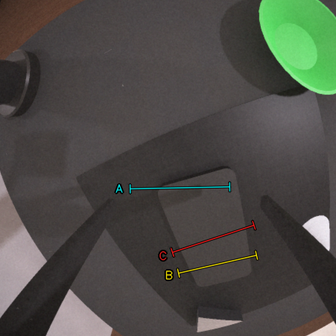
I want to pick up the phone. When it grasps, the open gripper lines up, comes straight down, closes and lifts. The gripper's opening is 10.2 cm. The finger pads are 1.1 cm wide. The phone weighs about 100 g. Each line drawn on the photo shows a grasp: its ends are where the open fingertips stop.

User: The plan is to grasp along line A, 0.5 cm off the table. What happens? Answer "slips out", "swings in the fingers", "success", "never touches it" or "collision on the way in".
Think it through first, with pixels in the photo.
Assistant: Open fingertips: [130, 188] and [229, 186]
Way in: a finger hits the phone at [230, 191].
Answer: collision on the way in
